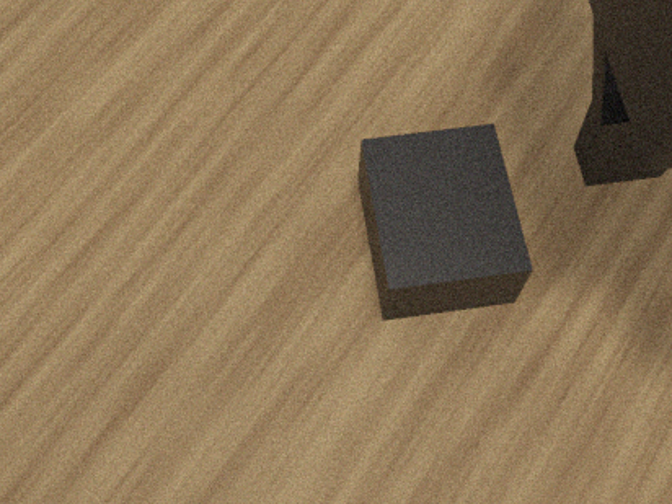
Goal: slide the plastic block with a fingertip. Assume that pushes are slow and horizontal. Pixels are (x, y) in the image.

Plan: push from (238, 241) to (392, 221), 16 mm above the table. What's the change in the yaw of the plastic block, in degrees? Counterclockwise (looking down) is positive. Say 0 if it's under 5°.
0
